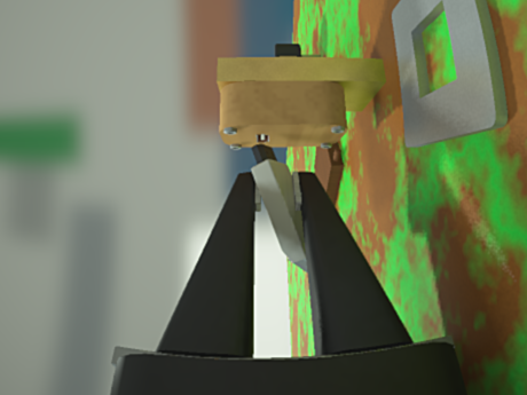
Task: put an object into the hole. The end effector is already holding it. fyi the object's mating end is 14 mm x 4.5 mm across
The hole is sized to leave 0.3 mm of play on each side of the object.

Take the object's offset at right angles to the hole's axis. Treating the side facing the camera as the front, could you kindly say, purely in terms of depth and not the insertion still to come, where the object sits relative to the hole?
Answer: In front of it
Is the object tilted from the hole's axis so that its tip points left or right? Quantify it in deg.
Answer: left, 19°
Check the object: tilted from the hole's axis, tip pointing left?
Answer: yes
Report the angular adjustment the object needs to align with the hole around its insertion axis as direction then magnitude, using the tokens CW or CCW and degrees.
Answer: CW 27
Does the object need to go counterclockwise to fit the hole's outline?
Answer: No
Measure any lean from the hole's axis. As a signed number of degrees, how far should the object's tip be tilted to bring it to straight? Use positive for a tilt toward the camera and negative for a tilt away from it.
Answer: +7°
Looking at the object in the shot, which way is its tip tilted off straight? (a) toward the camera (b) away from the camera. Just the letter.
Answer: b
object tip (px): [262, 147]
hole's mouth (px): [262, 138]
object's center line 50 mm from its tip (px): [305, 256]
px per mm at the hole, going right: 2.2
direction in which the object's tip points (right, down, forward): [-0.34, -0.87, 0.36]
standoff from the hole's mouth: 5.6 mm
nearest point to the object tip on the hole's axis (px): [262, 150]
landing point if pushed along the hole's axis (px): [262, 134]
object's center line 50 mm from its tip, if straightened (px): [263, 264]
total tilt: 21°
